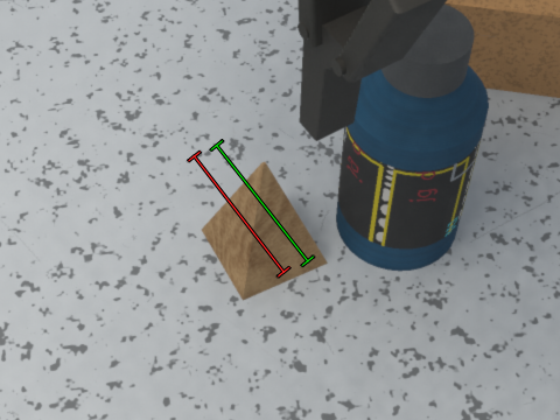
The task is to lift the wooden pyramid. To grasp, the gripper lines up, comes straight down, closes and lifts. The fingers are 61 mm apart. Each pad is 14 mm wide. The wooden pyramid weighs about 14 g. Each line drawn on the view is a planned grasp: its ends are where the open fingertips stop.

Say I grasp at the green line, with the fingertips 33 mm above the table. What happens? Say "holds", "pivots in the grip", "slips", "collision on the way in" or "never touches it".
holds
